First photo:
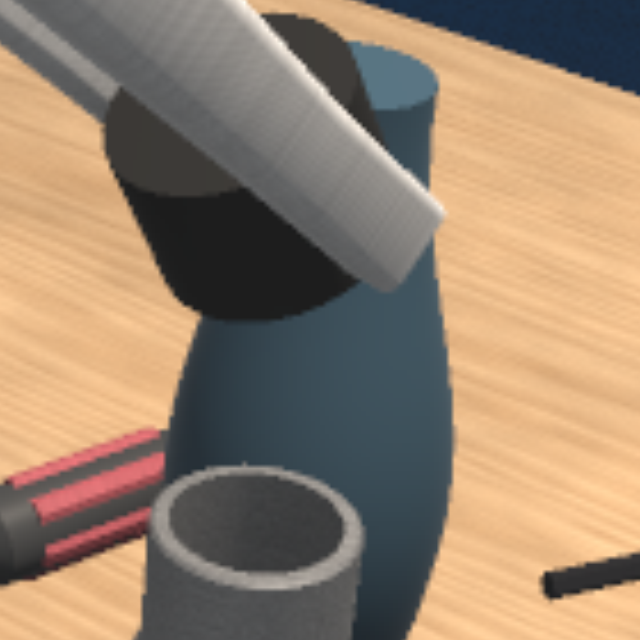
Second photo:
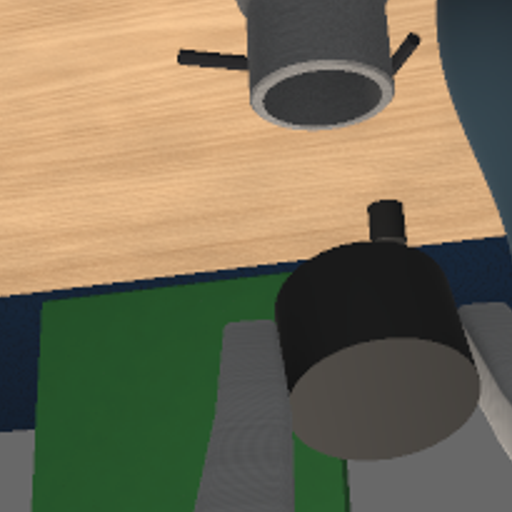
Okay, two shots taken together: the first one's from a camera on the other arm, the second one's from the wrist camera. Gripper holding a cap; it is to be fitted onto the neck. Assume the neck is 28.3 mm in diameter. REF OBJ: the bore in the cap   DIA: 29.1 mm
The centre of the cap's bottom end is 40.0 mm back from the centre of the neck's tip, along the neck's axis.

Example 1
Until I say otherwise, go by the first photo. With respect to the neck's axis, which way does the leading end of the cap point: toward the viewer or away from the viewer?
Away
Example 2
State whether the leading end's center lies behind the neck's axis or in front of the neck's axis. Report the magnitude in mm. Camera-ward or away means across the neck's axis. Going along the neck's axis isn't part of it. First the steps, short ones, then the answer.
The first photo: leading end at (281,230), neck at (256,521)
The second photo: leading end at (361,303), neck at (322,99)
Let g be the gap along the axis, d the offset away from the first photo's camera, and s the offset to the right in the first photo
s ≈ -0.7 mm
In the first photo it looks 36.3 mm out along the axis: 0.83 g + 0.56 d = 36.3
In the second photo it looks 4.1 mm across the axis (right is positive): 0.65 d - 0.76 s = 4.1
Solving: g = 40.0 mm, d = 5.5 mm
Answer: Behind, 5.5 mm
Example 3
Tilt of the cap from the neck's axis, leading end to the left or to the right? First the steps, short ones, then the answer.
Leading end at (281,230)
10 mm back along its center line: (257,173)
If it were straight, that would be at (288,158)
The difference has a component of 29.5 px to the left
At about 8.2 px/mm, that's 29.5 / 8.2 = 3.6 mm
Its tail end leans asin(3.6 / 10) = 21° that way, so its leading end points to the right
Answer: Right
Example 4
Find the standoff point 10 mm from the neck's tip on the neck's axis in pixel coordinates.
(263,457)
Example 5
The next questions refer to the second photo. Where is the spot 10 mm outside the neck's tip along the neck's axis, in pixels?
(326,146)
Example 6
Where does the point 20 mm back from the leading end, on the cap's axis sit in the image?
(381,393)
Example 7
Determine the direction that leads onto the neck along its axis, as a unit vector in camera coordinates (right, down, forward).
[-0.04, -0.91, 0.41]
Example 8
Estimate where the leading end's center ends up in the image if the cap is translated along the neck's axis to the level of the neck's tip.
(344,106)
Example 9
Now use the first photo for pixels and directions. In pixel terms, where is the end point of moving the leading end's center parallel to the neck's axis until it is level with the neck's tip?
(254,497)
